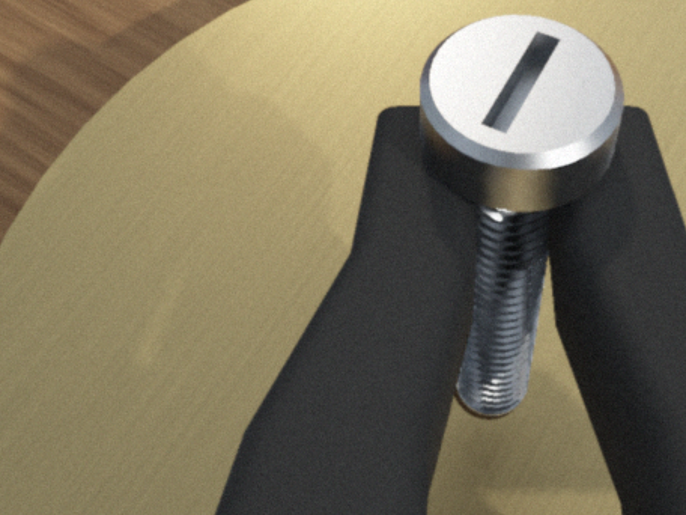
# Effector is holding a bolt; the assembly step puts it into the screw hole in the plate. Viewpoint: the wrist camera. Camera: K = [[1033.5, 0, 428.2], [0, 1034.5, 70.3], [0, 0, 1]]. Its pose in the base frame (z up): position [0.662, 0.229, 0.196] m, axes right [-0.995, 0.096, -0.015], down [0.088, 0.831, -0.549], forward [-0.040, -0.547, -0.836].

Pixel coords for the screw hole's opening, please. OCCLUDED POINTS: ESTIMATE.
(488, 382)
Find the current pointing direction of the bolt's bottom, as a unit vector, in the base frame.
[0.03, 0.15, -0.99]
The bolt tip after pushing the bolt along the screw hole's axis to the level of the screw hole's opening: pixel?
(487, 414)
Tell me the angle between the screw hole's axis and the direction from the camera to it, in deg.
17°
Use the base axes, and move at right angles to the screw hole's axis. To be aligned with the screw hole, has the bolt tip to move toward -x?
yes
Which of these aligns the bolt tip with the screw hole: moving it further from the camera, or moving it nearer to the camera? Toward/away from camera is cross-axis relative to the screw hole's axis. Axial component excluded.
further
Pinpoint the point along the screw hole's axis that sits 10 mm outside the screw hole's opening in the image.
(490, 361)
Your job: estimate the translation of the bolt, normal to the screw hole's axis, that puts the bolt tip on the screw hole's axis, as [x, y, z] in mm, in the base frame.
[-0.7, -4.8, 0.0]
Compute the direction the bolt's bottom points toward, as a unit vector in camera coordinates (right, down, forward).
[0.00, 0.67, 0.74]
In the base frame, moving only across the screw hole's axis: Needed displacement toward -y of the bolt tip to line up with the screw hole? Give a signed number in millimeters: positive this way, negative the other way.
4.8
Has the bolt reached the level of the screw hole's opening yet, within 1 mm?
no
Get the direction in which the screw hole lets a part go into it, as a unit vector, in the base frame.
[0.00, 0.00, -1.00]
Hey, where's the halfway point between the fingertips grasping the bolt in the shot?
(508, 158)
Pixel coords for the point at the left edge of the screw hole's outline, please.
(451, 376)
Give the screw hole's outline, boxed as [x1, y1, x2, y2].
[451, 346, 524, 419]
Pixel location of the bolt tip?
(491, 382)
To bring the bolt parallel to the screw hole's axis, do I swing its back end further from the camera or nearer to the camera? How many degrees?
nearer, 9°
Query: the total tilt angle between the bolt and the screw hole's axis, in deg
9°
